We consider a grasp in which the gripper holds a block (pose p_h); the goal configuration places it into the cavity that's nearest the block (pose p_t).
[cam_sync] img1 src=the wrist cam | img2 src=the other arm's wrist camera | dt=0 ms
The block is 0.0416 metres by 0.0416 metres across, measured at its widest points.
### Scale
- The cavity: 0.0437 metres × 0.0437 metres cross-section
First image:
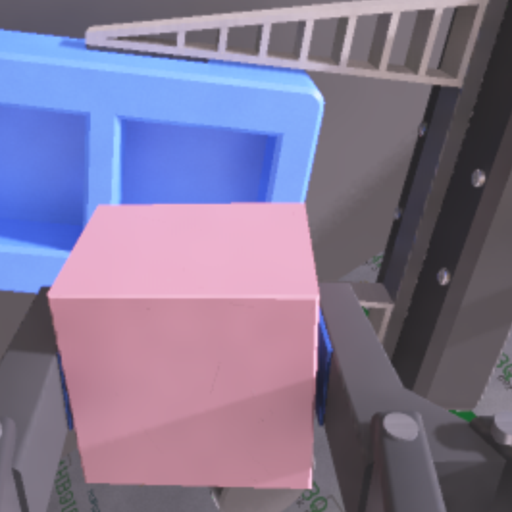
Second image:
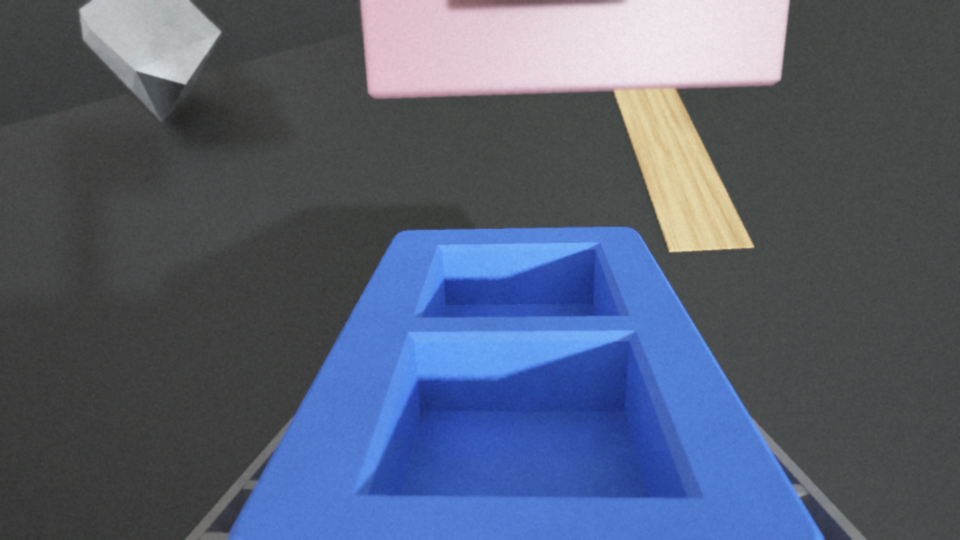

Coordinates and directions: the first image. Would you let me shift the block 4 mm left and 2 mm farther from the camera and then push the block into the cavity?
No. Tilt the block's tail end 5.1° right, pivoting on its leading end. Twist it 9.4° clockwise, as seen from its tail end. Then make that move, and guide it straight in.
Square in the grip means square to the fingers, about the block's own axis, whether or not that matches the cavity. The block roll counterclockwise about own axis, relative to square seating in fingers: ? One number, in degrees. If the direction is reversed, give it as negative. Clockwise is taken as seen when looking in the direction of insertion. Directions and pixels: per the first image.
2.7
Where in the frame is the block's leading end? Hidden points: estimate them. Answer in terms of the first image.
(205, 290)
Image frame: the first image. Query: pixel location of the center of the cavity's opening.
(191, 200)
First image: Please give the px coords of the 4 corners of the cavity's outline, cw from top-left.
(120, 120), (277, 137), (254, 270), (113, 257)
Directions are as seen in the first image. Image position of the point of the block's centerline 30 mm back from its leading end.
(191, 385)
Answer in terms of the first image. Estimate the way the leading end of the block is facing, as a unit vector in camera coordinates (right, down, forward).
[0.07, -0.45, 0.89]
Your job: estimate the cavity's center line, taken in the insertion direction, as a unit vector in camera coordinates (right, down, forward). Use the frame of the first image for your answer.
[-0.02, -0.46, 0.89]
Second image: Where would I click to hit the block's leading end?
(538, 90)
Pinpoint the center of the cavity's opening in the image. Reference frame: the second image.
(522, 396)
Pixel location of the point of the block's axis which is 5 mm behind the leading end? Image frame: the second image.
(538, 50)
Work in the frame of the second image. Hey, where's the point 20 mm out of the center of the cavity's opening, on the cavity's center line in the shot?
(521, 288)
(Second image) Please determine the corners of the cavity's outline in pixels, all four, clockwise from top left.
(414, 335), (629, 334), (689, 490), (366, 487)
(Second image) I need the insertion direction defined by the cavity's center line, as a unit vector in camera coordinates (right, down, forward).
[0.03, 0.93, 0.38]
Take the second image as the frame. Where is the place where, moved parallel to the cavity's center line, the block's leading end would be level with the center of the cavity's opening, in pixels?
(537, 408)
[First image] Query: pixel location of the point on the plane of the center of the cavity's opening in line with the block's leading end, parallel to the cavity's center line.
(203, 194)
